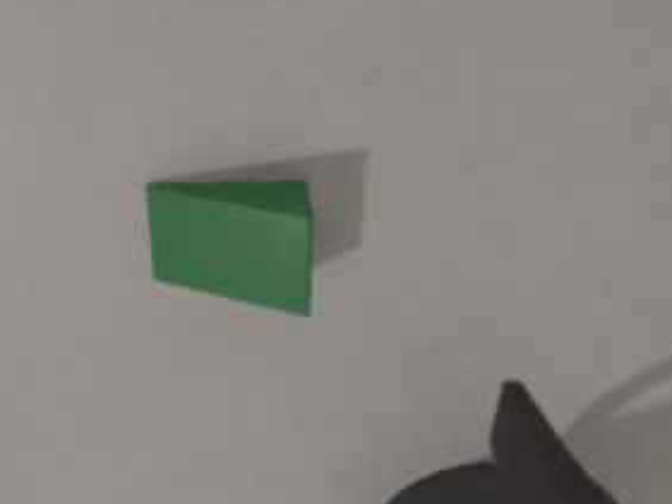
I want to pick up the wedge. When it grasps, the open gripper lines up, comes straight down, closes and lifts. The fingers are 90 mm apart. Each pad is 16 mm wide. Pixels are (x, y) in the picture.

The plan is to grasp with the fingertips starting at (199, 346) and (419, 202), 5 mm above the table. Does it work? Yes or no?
No
